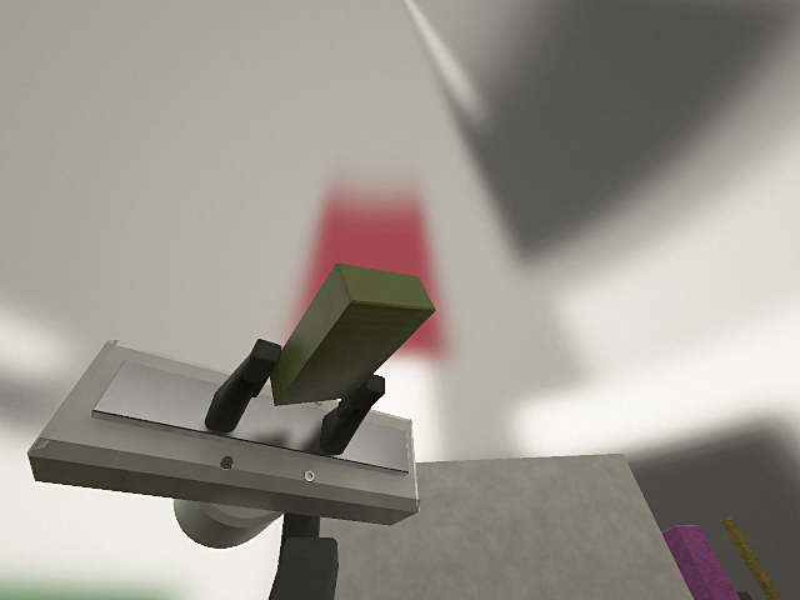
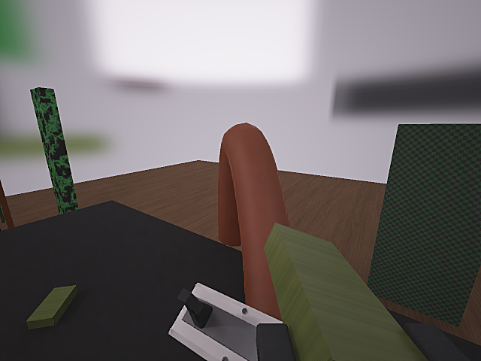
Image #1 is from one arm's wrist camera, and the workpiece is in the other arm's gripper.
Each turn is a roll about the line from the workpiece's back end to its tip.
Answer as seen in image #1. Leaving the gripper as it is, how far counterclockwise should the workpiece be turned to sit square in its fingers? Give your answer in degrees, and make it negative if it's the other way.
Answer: -21
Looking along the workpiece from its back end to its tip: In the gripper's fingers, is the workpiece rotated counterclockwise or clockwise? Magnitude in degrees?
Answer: Clockwise, 21°
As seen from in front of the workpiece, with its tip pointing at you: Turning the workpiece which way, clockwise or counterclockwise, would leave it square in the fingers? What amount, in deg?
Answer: Clockwise, 21°
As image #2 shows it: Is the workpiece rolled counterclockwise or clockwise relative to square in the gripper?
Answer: Clockwise
